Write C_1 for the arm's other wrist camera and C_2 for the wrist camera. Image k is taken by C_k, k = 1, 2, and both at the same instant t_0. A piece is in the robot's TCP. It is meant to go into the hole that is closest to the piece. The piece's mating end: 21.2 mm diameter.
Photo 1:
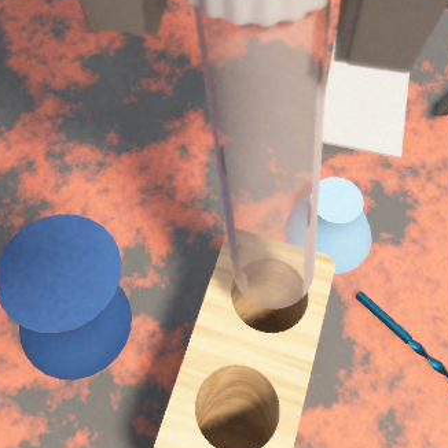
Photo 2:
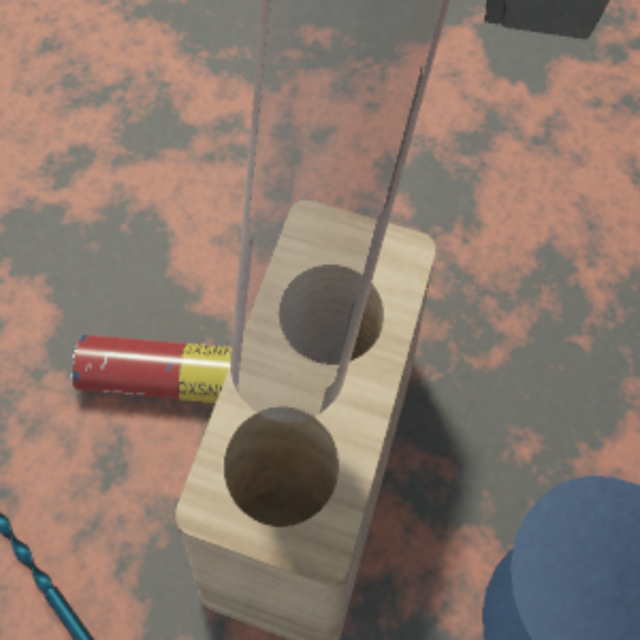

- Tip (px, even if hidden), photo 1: (273, 270)
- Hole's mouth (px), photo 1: (269, 294)
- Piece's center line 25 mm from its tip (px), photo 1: (271, 229)
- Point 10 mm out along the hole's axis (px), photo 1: (271, 280)
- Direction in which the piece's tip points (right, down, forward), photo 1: [0.09, 0.62, 0.78]
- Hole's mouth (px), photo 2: (281, 464)
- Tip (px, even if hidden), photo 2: (287, 366)
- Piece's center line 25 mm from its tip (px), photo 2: (299, 301)
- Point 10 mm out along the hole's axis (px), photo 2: (280, 448)
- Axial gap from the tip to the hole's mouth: 32.9 mm
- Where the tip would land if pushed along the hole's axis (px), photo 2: (289, 428)
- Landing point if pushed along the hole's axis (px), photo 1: (265, 317)
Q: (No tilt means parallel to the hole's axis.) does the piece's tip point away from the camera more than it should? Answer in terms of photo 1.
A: yes
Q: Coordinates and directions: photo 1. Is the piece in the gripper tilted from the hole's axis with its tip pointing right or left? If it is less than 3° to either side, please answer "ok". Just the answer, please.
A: Right
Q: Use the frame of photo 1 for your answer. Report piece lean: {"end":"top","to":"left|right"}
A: {"end":"top","to":"left"}
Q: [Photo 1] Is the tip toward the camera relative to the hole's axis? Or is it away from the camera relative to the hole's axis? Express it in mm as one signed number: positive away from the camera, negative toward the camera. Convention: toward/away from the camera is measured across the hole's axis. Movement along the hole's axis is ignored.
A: -7.2
